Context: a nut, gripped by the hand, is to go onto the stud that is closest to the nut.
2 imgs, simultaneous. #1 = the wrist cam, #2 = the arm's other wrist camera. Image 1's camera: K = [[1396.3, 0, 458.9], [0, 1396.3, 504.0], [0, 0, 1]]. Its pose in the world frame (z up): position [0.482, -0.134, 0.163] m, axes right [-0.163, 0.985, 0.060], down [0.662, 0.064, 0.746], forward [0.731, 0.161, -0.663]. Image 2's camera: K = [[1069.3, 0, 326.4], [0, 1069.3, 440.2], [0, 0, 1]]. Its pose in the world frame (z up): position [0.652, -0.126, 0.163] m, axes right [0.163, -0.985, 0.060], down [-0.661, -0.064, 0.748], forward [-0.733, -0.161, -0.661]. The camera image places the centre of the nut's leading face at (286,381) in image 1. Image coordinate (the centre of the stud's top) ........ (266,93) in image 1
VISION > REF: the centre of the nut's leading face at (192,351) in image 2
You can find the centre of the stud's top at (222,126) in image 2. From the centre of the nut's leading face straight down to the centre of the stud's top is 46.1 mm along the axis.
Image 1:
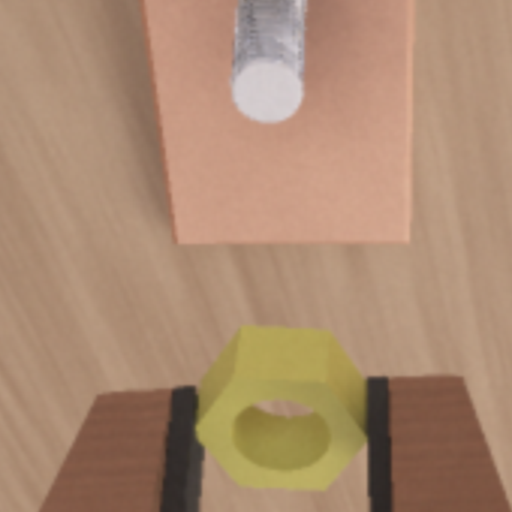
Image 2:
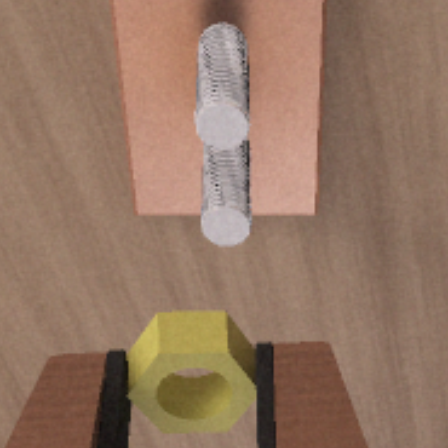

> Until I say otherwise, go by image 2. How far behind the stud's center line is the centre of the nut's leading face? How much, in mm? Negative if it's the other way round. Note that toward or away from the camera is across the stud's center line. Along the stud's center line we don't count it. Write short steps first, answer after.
Image 2: leading end at (192,351), stud at (222,126)
Image 1: leading end at (286,381), stud at (266,93)
Let g be the gap along the axis, d the offset away from image 2's camera, and s the offset to the right in image 2
s ≈ -3.2 mm
In image 2 it looks 24.8 mm out along the axis: 0.53 g + 0.85 d + 0.02 s = 24.8
In image 1 it looks 24.0 mm out along the axis: 0.53 g - 0.85 d + 0.05 s = 24.0
Solving: g = 46.2 mm, d = 0.4 mm
So: 0.4
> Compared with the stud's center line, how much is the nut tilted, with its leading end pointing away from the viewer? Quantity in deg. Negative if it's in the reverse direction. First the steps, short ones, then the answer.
If it were straight, the nut would be seen about 44° from end-on
It's seen about 45° from end-on
Its tail end leans 45 - 44 = 1° away from the viewer, so its leading end points toward the viewer
So: -1
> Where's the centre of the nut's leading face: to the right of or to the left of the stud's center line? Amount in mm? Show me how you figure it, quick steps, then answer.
Leading end at (192,351), stud at (222,126)
Gap along the axis ≈ 46.1 mm
Pushed straight on, it lands at (200,128)
Its miss has a component of 22.5 px to the left
Scale that way ≈ 7.03 px/mm
Offset = 22.5 / 7.03 = 3.2 mm
So: left, 3.2 mm
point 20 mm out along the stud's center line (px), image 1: (260,203)
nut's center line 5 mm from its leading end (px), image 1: (282,421)
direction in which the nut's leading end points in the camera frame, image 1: [-0.01, -0.74, 0.68]
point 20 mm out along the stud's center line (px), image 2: (221,211)
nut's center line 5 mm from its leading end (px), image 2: (193,382)
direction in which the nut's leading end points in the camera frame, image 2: [-0.11, -0.76, 0.64]
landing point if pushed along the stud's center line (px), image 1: (296,91)
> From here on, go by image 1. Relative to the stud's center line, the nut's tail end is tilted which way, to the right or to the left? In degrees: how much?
left, 3°
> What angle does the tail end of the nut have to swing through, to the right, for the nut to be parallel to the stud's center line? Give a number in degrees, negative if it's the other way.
3
